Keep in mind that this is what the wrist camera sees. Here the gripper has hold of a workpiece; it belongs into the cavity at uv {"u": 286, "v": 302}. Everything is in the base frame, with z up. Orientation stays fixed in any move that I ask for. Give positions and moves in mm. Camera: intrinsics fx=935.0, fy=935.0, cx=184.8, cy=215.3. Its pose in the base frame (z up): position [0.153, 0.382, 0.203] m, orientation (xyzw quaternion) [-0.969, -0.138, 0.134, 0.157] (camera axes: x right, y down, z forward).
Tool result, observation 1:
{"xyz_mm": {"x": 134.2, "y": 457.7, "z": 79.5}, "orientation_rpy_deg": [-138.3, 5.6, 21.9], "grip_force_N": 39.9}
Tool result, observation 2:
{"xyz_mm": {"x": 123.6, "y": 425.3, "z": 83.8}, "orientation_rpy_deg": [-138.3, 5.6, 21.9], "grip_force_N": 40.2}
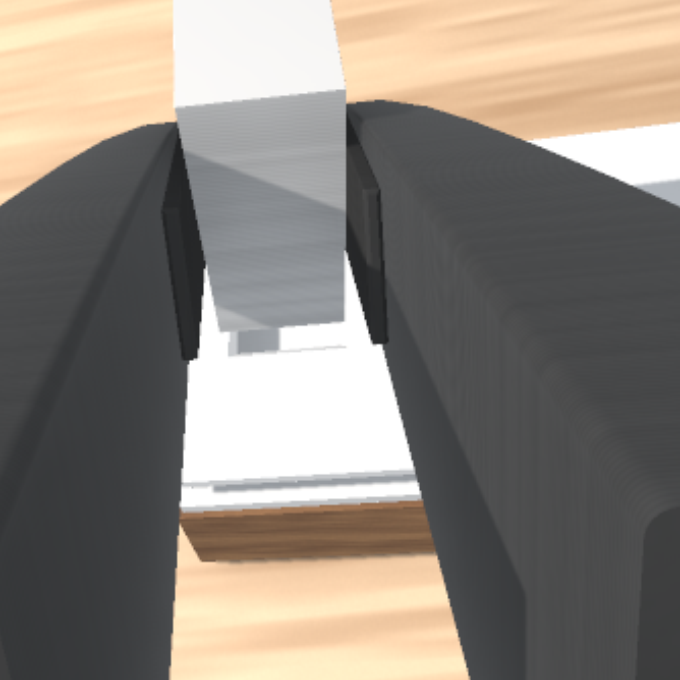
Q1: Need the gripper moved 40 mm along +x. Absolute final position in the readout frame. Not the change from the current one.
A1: {"x": 163.6, "y": 425.3, "z": 83.8}
